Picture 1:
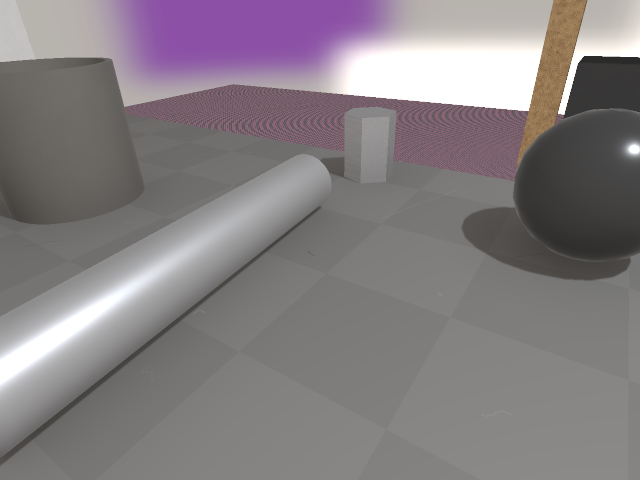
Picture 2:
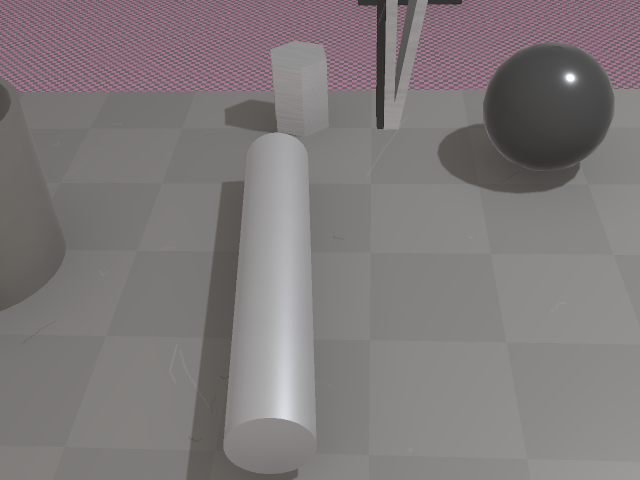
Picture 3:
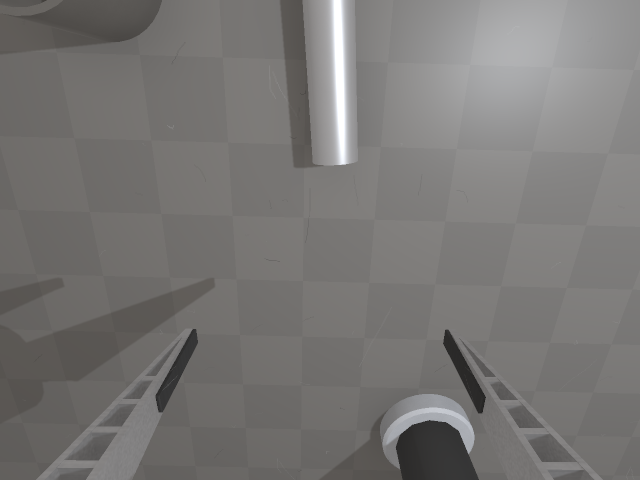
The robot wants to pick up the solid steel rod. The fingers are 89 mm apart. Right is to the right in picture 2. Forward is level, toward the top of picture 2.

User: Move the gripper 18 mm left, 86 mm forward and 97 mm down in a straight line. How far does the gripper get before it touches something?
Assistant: All the way
